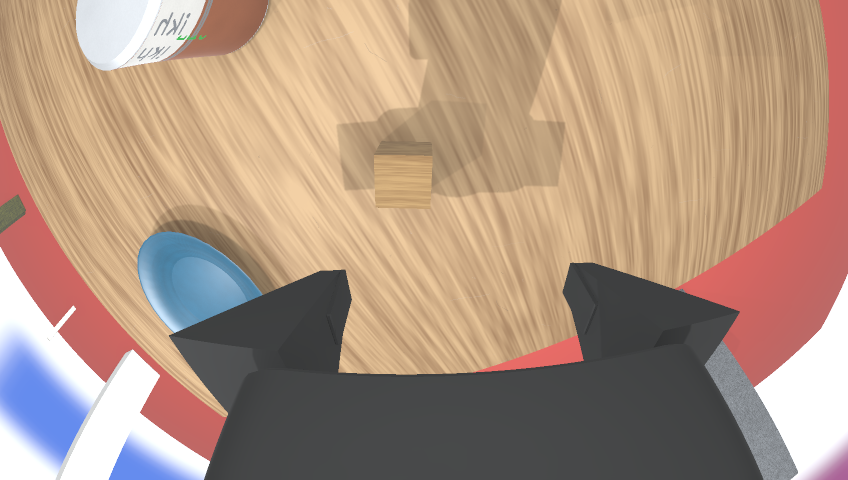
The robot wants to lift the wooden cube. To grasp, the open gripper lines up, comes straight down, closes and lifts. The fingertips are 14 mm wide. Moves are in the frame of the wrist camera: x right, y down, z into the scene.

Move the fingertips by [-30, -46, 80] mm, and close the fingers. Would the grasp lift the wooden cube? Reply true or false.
false

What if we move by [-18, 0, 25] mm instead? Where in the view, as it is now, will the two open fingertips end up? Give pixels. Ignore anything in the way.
[321, 275] and [501, 272]

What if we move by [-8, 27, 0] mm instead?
[330, 356] and [540, 351]
